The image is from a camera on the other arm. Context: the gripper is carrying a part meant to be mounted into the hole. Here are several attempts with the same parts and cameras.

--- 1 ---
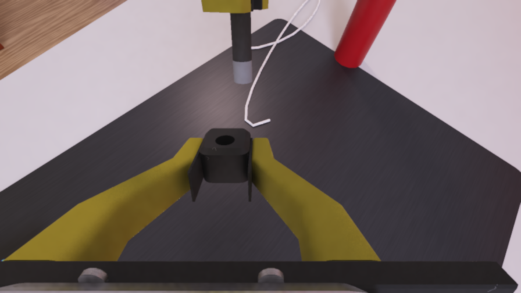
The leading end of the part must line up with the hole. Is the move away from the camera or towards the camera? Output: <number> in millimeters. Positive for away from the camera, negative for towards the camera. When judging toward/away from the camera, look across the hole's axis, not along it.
-3
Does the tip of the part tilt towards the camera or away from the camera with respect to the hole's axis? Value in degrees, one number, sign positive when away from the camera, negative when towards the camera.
0
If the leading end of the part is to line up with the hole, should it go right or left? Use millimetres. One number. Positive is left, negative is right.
+9
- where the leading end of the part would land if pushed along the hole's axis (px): (245, 134)
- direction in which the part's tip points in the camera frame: [0.00, 0.84, 0.54]

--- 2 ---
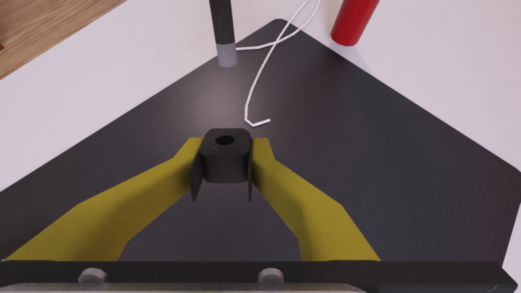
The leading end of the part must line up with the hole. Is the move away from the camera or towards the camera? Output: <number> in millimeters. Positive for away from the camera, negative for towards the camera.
-5
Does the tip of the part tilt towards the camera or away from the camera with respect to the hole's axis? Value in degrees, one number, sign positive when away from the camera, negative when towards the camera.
+6
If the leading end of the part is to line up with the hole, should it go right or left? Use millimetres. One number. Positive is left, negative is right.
+4
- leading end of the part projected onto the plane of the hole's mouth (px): (233, 133)
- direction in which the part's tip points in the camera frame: [0.04, 0.77, 0.64]

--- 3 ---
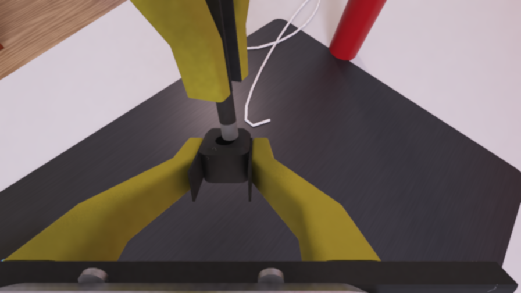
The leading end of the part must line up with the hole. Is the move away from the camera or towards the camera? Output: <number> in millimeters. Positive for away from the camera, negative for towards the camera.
-2
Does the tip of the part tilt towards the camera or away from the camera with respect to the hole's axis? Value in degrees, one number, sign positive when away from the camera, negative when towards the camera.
+7
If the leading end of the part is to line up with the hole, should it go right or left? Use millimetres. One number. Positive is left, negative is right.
+2
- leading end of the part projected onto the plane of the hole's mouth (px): (230, 136)
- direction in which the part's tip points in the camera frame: [0.05, 0.76, 0.65]

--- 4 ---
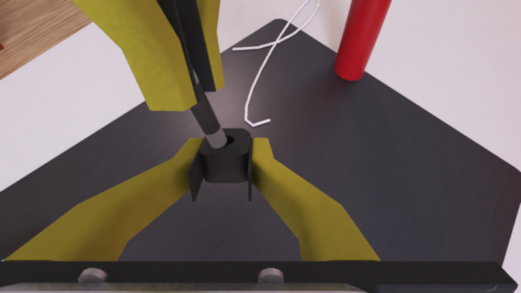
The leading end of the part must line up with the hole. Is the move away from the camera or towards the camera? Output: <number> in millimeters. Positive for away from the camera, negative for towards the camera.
+3
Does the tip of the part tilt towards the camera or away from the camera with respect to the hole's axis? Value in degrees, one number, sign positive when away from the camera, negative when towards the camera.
+13
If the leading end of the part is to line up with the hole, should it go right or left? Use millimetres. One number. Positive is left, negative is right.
-3
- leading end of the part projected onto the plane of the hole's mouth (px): (219, 144)
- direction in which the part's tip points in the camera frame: [0.21, 0.64, 0.74]

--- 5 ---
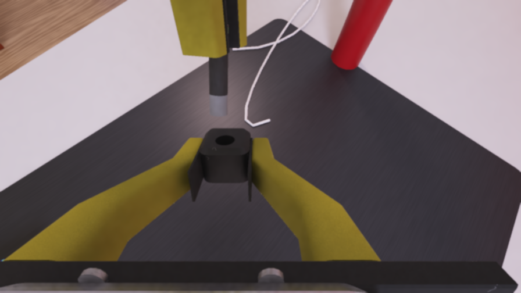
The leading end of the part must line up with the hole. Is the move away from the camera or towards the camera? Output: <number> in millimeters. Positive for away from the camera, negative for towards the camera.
-1
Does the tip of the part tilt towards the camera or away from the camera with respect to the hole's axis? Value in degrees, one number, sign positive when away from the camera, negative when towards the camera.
-8
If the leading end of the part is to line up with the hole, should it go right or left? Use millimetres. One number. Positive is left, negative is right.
-2
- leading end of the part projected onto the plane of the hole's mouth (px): (221, 139)
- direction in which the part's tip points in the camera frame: [-0.07, 0.91, 0.40]

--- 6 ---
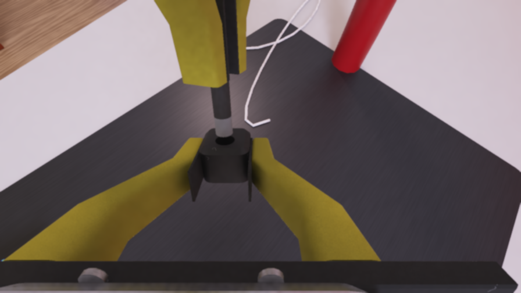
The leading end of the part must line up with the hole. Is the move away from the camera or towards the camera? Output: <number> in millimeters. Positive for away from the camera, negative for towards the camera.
0
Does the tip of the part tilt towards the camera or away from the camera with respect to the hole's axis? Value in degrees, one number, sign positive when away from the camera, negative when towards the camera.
0
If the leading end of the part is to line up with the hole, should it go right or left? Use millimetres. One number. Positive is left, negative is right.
0
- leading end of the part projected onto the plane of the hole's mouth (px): (225, 140)
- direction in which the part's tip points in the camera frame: [0.00, 0.84, 0.54]

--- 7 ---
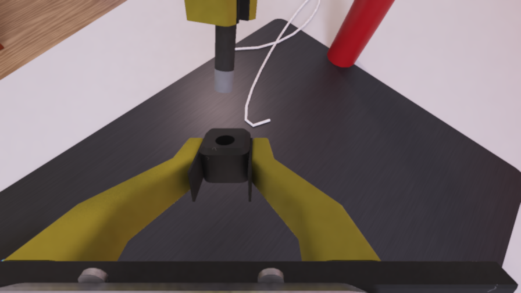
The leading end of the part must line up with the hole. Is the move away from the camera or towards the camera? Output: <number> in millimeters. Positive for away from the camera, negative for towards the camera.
-1
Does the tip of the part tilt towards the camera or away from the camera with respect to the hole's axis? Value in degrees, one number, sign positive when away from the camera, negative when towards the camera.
+2
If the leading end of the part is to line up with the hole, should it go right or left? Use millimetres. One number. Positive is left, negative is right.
+1
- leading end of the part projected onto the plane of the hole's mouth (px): (227, 138)
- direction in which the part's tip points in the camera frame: [-0.12, 0.83, 0.55]
